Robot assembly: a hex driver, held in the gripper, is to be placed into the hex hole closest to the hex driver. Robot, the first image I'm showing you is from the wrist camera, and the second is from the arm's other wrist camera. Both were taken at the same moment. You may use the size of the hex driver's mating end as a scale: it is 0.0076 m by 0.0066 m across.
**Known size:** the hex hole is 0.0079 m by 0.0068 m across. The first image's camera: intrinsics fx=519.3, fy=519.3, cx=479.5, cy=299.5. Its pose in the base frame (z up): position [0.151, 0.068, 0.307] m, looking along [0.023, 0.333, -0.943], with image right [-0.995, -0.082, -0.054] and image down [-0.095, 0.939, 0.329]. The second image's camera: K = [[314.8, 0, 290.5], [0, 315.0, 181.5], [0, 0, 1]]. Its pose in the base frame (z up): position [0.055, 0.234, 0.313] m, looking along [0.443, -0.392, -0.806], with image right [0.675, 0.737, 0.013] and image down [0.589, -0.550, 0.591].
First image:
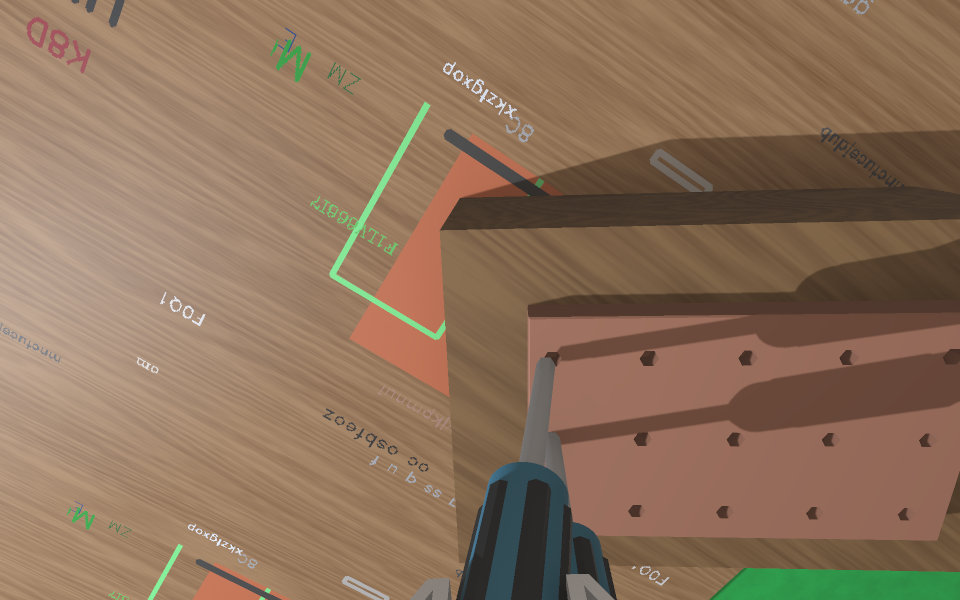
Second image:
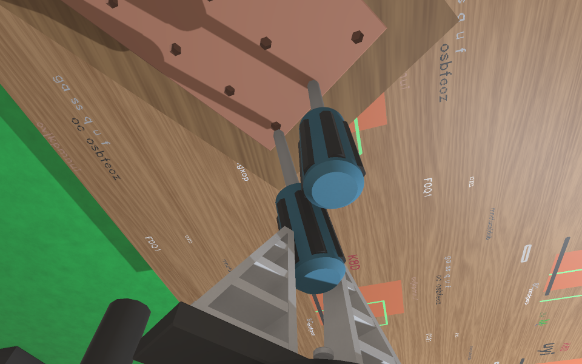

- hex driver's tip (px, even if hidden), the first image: [545, 364]
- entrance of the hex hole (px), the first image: [552, 359]
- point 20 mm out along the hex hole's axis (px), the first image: [556, 382]
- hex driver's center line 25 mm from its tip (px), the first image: [540, 399]
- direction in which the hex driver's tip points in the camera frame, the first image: [0.19, -0.40, 0.90]
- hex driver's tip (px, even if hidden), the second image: [278, 133]
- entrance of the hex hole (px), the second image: [275, 126]
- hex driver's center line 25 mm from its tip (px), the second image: [283, 152]
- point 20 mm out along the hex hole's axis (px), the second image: [274, 140]
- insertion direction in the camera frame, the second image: [-0.01, -0.59, 0.81]
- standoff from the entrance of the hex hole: 6 mm
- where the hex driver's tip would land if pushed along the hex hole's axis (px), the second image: [278, 129]
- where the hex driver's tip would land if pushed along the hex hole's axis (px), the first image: [544, 357]
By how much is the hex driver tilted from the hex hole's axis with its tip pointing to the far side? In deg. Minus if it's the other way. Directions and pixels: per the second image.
-1
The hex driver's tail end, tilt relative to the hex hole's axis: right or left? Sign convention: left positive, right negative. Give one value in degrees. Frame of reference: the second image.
-9
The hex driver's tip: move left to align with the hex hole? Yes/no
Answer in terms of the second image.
yes
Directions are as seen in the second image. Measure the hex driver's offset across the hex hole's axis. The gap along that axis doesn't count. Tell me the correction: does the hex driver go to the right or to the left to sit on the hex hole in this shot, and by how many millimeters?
To the left, 2 millimeters
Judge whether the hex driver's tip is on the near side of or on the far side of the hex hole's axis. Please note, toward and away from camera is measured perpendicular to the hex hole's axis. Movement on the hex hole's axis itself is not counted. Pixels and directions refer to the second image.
far side
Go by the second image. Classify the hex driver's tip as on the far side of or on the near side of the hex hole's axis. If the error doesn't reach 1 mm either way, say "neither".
far side
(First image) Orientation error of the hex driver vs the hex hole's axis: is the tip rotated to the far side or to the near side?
near side
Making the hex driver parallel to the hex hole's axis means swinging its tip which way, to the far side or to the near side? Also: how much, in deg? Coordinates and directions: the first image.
3° to the far side
